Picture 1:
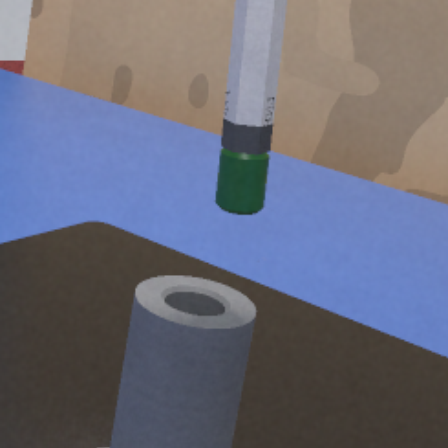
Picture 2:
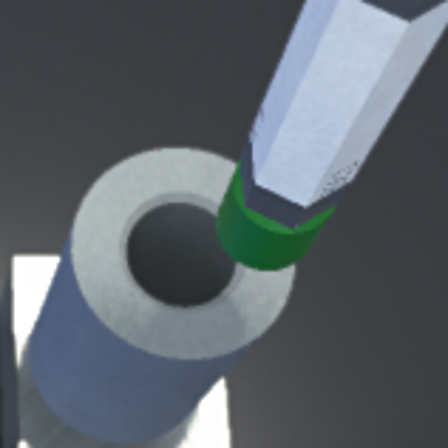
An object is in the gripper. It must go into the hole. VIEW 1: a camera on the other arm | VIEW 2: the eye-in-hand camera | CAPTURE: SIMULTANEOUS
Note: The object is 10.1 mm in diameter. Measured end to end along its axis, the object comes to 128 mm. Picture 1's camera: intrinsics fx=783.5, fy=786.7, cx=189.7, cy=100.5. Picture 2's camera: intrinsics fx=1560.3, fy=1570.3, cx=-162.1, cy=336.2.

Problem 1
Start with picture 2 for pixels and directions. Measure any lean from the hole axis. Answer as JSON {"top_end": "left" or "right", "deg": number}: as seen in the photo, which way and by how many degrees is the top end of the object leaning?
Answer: {"top_end": "left", "deg": 4}

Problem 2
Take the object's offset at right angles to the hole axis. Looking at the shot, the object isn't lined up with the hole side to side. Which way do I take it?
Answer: Left

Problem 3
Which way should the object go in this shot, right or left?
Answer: It should go left.

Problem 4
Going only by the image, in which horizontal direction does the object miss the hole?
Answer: Rightward

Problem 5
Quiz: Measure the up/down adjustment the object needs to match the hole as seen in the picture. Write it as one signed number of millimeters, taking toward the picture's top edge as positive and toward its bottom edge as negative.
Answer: +5.6 mm

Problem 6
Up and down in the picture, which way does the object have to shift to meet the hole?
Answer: Up

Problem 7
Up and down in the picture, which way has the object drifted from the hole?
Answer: Down
